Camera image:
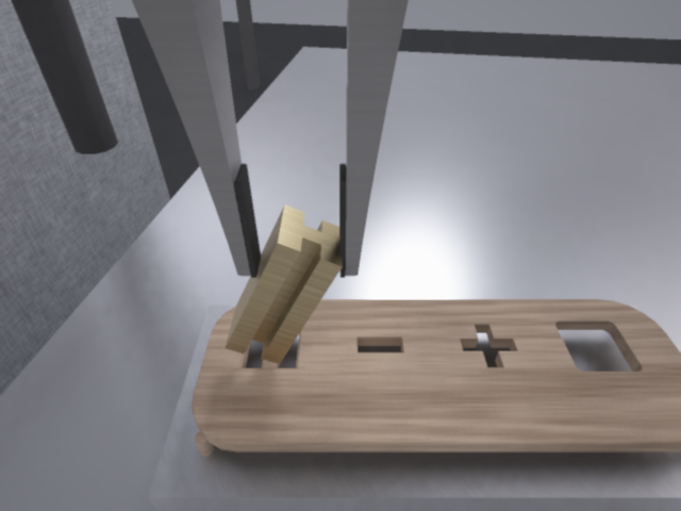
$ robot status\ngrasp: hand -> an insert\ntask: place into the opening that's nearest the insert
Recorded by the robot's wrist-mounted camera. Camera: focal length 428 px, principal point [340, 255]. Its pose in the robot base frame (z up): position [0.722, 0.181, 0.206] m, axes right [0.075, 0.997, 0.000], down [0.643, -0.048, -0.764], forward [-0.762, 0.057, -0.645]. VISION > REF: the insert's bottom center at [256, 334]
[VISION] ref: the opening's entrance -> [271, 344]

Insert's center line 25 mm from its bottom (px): [280, 292]
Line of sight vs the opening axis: 38.9°
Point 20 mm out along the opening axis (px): [266, 312]
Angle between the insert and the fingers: 26.2°
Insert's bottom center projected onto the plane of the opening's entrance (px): [260, 355]
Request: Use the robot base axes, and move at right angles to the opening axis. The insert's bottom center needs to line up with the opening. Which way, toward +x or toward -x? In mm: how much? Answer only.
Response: -x, 5.1 mm
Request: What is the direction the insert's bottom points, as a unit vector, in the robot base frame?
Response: [-0.01, -0.44, -0.90]
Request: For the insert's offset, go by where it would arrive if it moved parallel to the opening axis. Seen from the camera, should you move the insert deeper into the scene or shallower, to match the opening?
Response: Deeper
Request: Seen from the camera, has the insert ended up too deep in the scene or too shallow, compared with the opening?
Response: Too shallow
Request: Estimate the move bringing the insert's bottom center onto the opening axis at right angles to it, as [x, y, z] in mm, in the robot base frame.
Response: [-5.1, 4.3, 0.0]
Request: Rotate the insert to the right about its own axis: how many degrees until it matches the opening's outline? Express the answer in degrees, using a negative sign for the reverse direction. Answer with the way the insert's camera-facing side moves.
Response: 0.0
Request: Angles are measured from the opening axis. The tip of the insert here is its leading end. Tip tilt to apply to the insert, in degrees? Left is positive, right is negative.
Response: -25.6°
